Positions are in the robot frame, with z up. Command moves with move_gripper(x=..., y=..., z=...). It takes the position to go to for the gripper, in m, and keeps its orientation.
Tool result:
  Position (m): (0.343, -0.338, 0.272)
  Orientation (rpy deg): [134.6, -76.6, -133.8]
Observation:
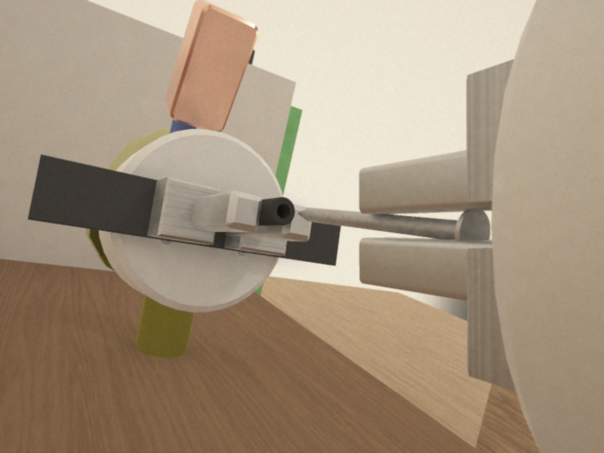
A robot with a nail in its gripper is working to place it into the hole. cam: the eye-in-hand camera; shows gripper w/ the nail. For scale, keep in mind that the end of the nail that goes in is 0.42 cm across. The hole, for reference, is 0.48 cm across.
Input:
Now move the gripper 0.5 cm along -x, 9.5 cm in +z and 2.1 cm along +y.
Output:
move_gripper(x=0.338, y=-0.317, z=0.367)
